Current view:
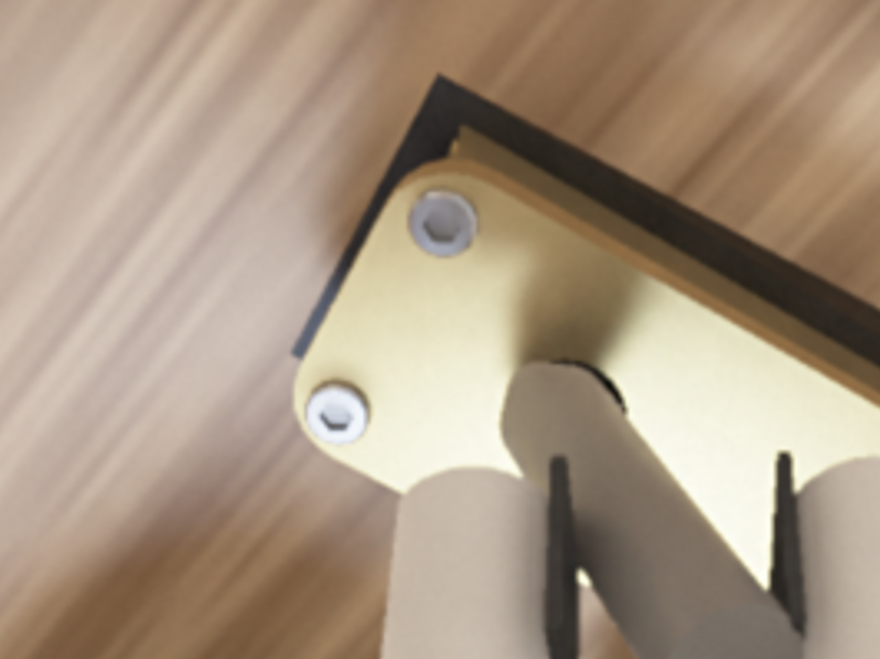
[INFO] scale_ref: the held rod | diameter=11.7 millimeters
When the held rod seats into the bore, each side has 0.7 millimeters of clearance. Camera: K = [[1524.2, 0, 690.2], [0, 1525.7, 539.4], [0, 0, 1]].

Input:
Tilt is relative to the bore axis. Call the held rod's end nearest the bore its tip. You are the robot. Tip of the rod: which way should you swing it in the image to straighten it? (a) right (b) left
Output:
a
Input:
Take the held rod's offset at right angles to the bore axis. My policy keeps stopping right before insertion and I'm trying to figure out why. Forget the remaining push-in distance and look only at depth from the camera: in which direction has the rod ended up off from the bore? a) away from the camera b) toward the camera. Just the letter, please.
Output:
b
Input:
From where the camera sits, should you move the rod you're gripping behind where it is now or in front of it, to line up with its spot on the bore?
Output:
Behind
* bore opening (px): (566, 416)
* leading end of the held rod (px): (535, 391)
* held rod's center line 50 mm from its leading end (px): (717, 647)
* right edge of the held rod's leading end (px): (565, 391)
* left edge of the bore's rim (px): (505, 408)
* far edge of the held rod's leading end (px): (532, 420)
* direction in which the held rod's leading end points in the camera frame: [-0.36, -0.48, 0.80]
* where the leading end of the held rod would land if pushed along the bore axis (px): (536, 386)
